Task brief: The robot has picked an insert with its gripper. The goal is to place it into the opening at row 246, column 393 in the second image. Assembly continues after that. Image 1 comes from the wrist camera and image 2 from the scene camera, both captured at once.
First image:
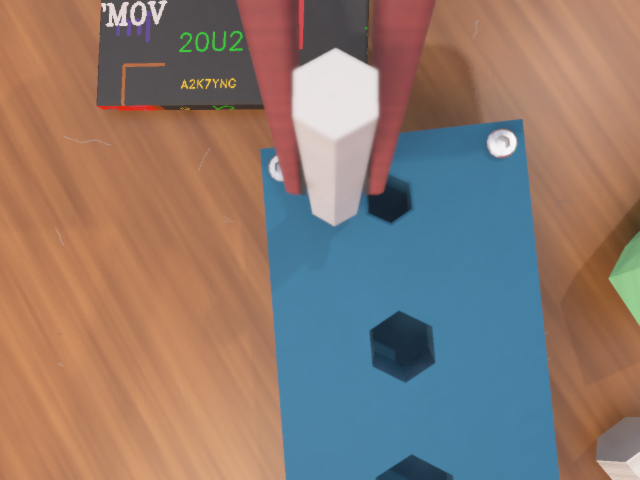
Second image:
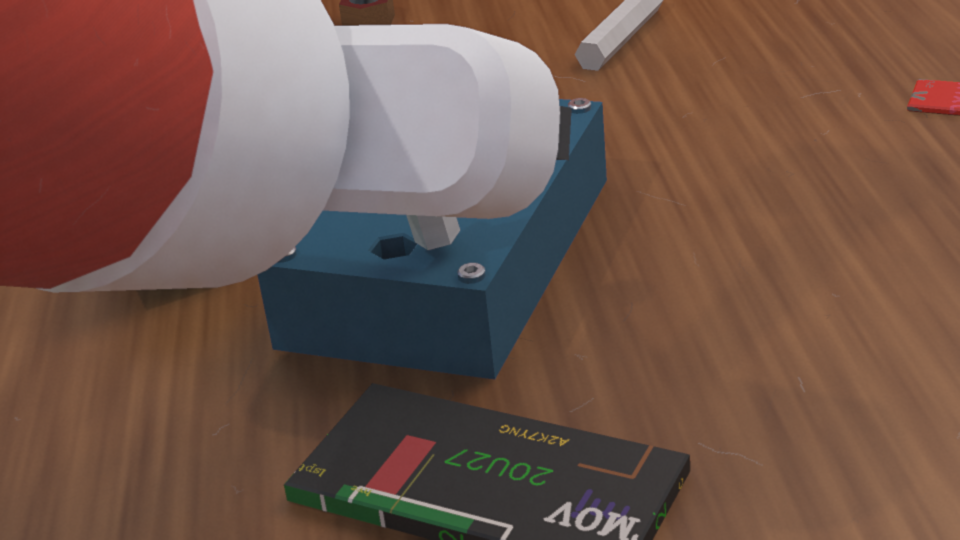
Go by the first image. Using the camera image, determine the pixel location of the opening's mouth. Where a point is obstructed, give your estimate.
[388, 198]

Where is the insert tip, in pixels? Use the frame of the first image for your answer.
[334, 201]

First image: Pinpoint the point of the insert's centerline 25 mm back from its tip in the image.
[334, 170]

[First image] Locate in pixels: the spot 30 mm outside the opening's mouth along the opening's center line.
[389, 178]

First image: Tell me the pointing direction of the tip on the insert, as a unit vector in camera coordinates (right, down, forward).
[0.03, 0.15, 0.99]

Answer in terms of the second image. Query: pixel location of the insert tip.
[437, 236]

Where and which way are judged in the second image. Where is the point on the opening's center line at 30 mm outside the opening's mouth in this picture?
[378, 142]

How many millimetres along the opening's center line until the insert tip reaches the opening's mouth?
4.3 mm

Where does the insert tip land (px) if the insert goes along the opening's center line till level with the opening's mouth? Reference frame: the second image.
[439, 250]

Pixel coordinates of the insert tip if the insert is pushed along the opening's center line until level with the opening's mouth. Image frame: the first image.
[336, 203]

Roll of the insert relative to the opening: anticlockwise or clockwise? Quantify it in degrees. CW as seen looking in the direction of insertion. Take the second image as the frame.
5 degrees clockwise

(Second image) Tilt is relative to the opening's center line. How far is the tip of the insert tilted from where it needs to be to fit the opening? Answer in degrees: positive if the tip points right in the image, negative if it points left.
+9°

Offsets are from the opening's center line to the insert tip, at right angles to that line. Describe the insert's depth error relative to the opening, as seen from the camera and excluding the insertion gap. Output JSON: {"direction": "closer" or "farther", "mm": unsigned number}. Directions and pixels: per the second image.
{"direction": "closer", "mm": 5.4}

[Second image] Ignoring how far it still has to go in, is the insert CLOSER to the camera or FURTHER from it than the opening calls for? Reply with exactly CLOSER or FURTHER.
CLOSER

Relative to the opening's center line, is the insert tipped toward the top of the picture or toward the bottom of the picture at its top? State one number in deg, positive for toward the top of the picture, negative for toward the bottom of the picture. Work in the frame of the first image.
+7

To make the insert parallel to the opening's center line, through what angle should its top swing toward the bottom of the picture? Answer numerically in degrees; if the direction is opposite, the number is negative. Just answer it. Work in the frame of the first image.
+7
